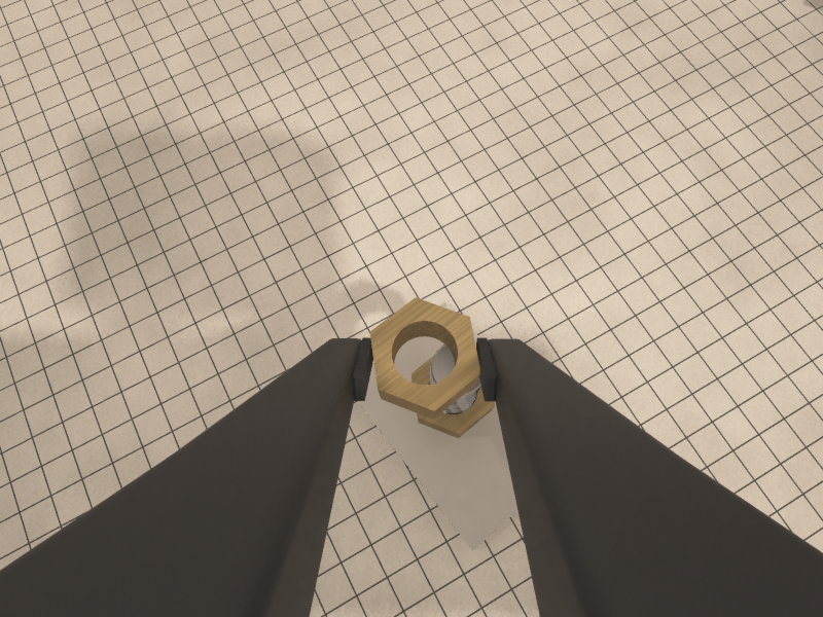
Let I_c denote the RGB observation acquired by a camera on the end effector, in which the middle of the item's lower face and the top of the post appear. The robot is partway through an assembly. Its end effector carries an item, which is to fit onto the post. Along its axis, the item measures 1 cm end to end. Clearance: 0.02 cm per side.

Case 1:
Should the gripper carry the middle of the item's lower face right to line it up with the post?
yes
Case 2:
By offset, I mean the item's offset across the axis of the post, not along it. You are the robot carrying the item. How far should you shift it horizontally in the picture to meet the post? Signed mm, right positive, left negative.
+7.1 mm
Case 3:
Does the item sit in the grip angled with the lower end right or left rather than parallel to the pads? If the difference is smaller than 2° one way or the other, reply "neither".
neither
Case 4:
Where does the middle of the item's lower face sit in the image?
[424, 365]
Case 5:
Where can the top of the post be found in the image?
[458, 368]
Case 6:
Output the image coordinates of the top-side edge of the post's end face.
[457, 341]
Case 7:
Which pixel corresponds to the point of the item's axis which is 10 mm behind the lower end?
[424, 352]
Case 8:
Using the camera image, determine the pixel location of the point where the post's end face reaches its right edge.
[486, 367]
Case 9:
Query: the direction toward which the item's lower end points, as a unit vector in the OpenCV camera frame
[0.02, 0.34, 0.94]
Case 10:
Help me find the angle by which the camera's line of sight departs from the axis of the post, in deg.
13
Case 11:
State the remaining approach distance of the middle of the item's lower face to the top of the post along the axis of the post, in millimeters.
Hard to tell from nearly end-on: roughly 0 to 10 mm. A side view would settle it.
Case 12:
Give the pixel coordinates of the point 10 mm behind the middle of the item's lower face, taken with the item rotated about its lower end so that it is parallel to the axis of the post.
[424, 353]
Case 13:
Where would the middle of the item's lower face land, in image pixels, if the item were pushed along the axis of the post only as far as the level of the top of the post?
[424, 367]
